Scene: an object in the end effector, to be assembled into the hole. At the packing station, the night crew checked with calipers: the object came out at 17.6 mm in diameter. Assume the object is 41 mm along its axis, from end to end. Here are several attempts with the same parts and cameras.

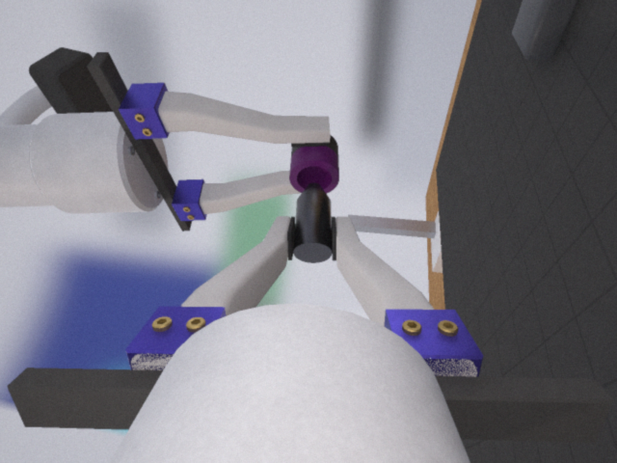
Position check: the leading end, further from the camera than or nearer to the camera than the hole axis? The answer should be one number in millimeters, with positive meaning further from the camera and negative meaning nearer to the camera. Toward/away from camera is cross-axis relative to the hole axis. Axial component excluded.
0

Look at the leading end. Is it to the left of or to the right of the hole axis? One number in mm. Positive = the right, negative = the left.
0

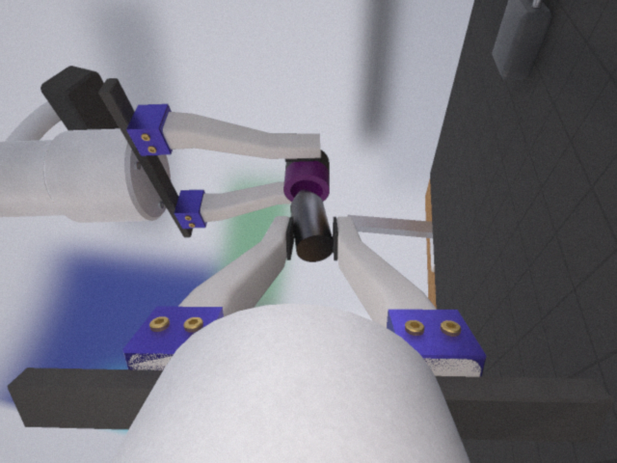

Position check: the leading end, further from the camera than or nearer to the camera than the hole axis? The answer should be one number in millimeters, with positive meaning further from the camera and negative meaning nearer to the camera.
-9

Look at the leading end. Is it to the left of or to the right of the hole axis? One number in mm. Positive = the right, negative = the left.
-1
